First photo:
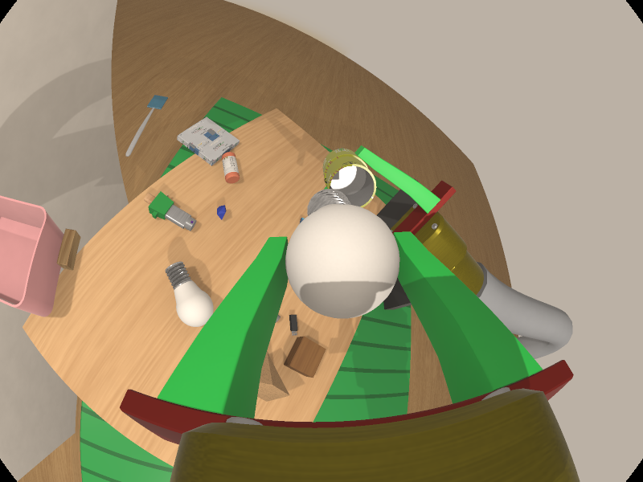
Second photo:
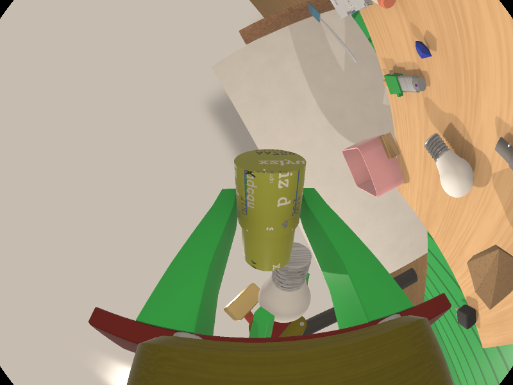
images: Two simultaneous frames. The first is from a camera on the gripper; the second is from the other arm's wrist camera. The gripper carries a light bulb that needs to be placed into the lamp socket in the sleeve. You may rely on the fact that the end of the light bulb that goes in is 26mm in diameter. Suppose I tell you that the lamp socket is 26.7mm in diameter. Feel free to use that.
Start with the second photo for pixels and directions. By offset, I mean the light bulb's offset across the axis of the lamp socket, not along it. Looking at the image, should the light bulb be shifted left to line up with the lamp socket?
Yes

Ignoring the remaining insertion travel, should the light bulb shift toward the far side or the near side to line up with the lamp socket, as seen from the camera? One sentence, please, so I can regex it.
It should shift toward the near side.

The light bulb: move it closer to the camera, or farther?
Closer

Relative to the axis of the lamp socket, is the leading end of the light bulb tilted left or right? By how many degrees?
Right, 1°
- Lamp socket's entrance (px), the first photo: [352, 187]
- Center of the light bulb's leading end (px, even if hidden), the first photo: [329, 208]
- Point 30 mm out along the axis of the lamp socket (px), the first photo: [361, 205]
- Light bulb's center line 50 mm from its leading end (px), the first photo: [341, 255]
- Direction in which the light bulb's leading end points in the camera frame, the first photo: [-0.07, -0.50, 0.86]
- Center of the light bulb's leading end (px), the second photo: [293, 253]
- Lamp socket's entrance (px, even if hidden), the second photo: [267, 252]
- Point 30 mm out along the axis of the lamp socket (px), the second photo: [266, 280]
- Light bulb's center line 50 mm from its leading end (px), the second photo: [285, 295]
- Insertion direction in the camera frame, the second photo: [-0.01, -0.88, -0.48]
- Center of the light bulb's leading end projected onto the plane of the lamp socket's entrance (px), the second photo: [294, 246]
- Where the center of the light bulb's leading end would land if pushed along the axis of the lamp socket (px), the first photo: [328, 204]
